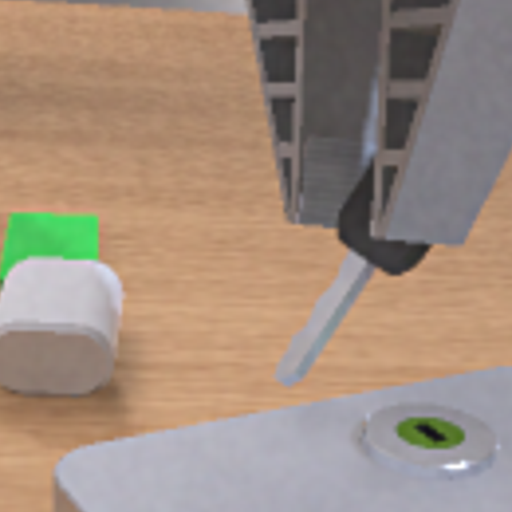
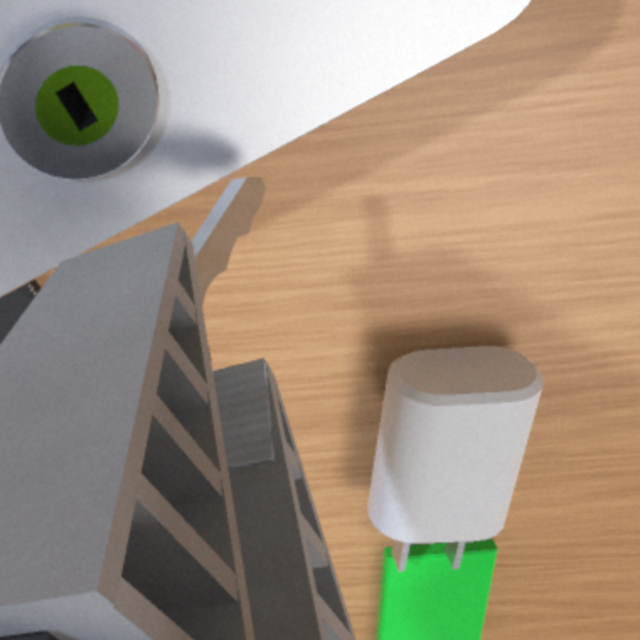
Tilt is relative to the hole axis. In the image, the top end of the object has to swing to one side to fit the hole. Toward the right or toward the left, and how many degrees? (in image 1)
Toward the left, 28°
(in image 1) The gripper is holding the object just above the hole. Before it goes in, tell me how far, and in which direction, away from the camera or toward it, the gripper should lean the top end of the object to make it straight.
20 degrees, toward the camera
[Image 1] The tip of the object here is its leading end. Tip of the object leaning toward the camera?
Yes
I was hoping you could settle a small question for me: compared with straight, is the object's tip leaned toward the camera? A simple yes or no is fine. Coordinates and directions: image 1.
Yes
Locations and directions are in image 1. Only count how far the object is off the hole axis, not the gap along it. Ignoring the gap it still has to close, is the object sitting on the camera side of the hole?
No
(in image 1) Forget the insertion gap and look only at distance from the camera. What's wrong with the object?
Too far from the camera.
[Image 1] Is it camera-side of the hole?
No.
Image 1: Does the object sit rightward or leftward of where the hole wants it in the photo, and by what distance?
Leftward, 28.5 mm
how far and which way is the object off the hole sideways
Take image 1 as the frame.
28.5 mm left
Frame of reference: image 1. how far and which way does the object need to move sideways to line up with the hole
28.5 mm right
